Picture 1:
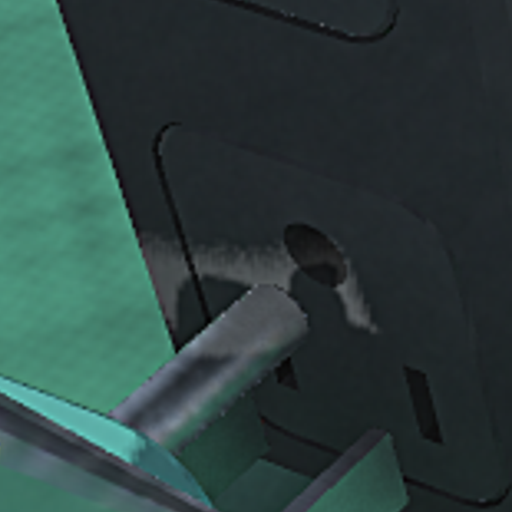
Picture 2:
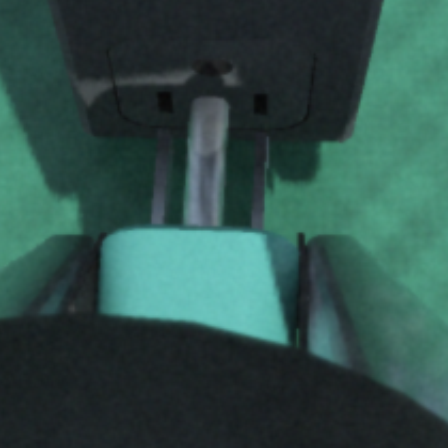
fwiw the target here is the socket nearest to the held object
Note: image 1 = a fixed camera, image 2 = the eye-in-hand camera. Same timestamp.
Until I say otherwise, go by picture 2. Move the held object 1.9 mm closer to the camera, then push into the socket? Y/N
No. Twist the held object 2° clockwise, as seen from its tail end. Then make that move, and slide it straight in.
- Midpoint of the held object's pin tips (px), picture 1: [305, 377]
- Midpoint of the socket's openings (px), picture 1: [334, 322]
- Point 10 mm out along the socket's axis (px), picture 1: [243, 411]
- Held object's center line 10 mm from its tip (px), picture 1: [209, 464]
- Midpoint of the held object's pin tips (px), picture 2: [212, 121]
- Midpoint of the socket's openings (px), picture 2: [212, 87]
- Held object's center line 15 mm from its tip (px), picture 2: [205, 230]
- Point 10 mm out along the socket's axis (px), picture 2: [210, 159]
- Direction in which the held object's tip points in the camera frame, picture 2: [0.03, -0.93, 0.37]
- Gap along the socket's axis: 3.9 mm
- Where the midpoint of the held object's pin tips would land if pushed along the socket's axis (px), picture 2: [213, 93]
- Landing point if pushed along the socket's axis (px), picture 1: [340, 343]
